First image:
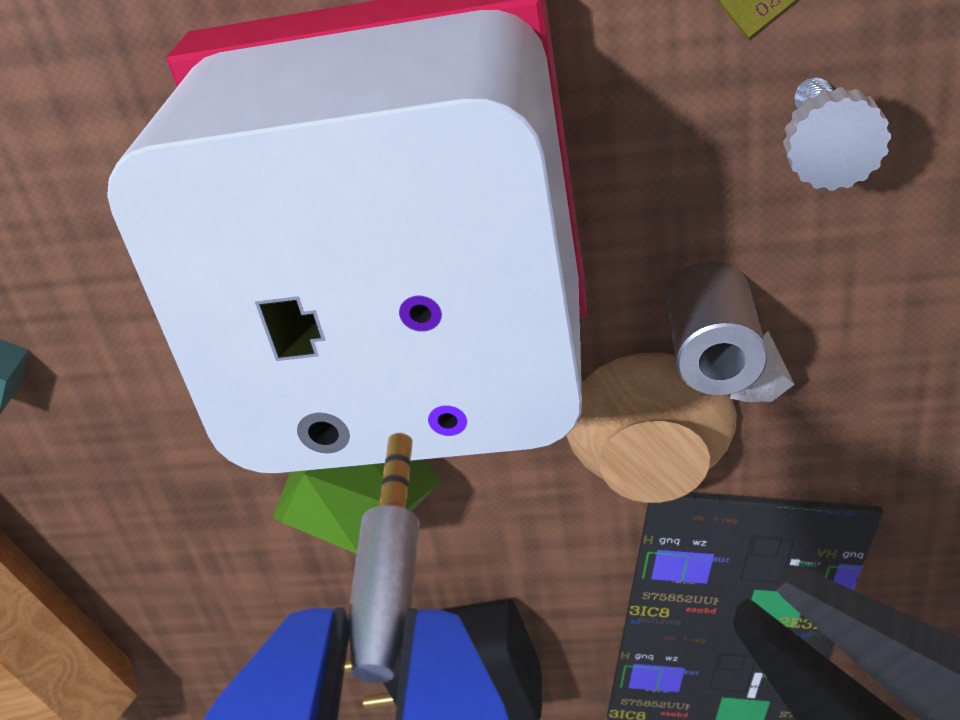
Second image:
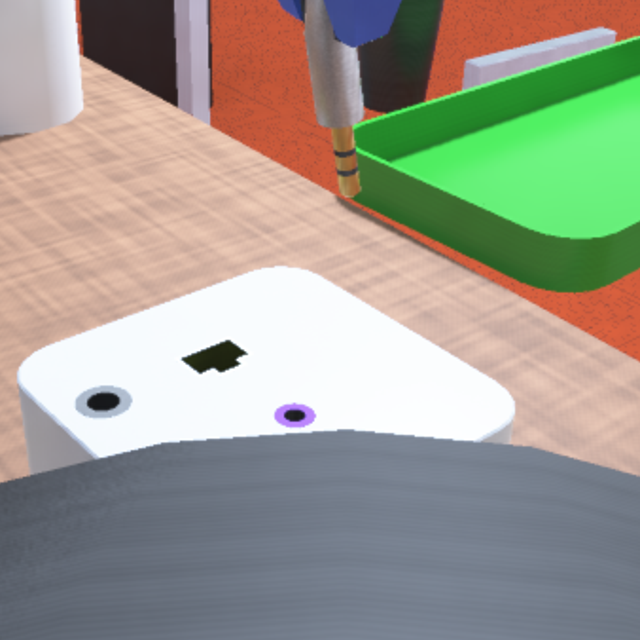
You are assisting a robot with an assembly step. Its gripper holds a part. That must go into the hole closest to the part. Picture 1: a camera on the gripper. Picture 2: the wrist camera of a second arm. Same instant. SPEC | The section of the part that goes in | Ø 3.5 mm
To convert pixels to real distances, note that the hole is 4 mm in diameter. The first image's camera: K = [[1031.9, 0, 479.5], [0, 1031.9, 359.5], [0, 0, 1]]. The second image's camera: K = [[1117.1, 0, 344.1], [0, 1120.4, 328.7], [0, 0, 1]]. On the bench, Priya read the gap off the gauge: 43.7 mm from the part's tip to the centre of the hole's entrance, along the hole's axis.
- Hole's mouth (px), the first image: [420, 313]
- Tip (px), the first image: [400, 437]
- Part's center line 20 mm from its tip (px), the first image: [385, 561]
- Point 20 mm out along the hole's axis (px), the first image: [407, 381]
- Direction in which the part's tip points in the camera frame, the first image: [0.04, -0.74, 0.68]
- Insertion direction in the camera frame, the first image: [0.06, -0.59, 0.81]
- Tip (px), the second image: [350, 193]
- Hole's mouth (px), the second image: [294, 415]
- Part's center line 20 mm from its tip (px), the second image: [335, 81]
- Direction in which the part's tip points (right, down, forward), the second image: [0.11, 0.78, 0.62]
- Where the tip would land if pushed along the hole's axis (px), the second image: [339, 409]
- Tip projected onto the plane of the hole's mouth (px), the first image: [431, 274]

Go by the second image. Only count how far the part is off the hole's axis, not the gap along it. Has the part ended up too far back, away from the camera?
Yes

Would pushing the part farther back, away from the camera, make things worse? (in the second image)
Yes

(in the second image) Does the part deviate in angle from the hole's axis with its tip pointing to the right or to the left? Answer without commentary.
Right

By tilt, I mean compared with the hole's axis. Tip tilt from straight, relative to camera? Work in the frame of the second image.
7° away from the camera.

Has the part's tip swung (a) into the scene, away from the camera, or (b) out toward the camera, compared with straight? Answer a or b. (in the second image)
a

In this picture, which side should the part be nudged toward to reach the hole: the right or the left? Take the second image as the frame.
It should be nudged toward the left.

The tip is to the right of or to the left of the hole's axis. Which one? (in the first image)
Right

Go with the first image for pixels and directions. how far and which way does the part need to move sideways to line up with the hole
0.7 mm left

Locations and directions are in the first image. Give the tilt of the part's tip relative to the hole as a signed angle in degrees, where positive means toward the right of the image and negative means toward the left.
-3°

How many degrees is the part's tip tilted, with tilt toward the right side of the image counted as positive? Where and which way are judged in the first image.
-3°
